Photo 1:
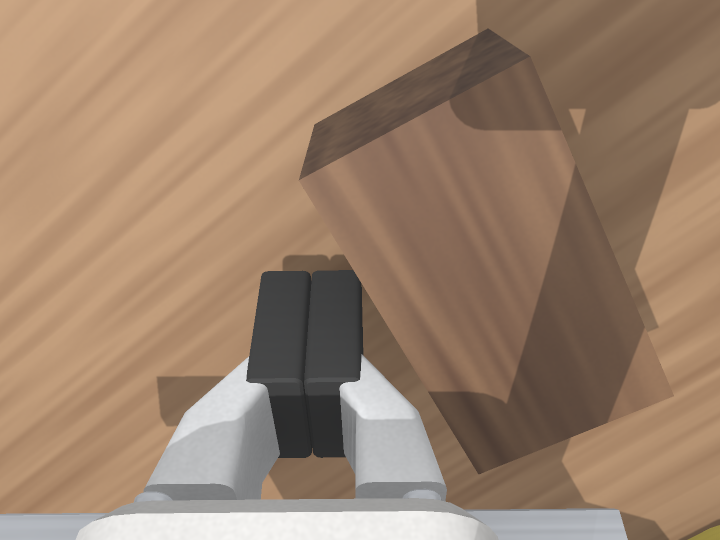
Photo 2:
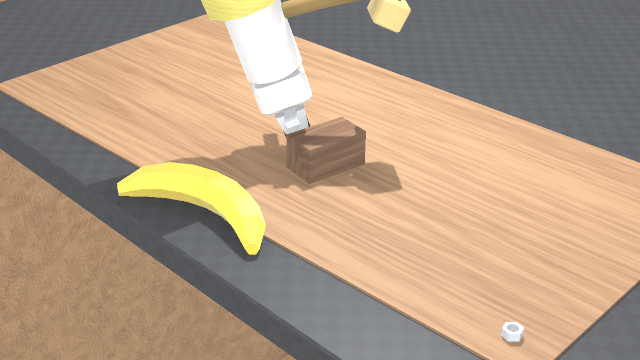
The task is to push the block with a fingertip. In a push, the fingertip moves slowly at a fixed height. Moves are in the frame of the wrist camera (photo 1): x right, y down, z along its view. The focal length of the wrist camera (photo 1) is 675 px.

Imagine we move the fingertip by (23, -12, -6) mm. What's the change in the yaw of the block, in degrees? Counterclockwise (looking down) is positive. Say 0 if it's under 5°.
0
